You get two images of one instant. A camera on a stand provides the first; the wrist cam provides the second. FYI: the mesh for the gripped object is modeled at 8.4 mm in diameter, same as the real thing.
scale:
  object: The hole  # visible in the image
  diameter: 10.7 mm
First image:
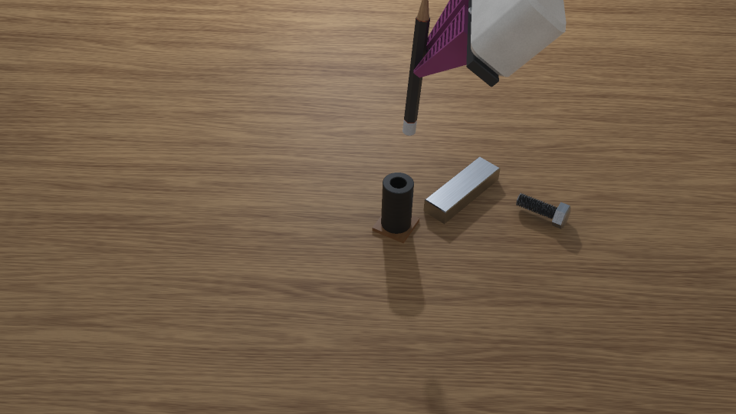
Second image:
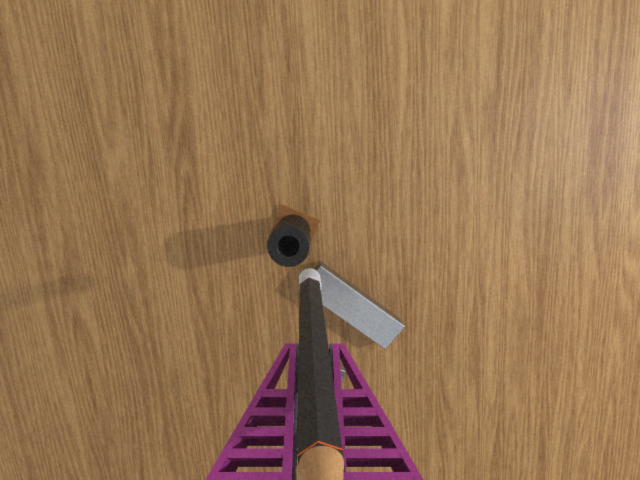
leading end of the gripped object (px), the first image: [408, 132]
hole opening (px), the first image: [398, 182]
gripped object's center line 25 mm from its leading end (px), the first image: [412, 101]
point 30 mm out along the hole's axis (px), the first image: [400, 148]
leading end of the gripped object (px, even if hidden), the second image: [309, 277]
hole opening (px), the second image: [288, 246]
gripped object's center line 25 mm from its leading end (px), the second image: [311, 305]
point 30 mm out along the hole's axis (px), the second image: [282, 263]
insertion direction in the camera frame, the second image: [0.00, -0.19, 0.98]
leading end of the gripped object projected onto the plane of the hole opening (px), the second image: [310, 255]
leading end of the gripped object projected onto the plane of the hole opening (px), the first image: [406, 172]
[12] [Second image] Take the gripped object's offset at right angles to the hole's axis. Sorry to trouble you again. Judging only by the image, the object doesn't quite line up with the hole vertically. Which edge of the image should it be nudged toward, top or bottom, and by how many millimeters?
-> Top, 4 mm
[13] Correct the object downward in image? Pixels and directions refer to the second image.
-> No
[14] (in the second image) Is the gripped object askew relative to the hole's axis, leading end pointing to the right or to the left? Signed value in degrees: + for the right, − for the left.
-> -2
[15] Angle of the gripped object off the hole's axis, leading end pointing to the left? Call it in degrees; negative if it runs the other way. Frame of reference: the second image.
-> 2
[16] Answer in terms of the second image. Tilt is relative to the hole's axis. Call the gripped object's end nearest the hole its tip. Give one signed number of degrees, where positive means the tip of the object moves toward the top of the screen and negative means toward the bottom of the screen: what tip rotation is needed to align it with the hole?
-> -3
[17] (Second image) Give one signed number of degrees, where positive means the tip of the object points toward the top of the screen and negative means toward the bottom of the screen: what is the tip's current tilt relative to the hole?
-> 3
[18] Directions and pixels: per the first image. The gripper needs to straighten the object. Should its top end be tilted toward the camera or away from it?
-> toward
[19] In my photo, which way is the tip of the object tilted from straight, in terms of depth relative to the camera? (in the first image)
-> Toward the camera
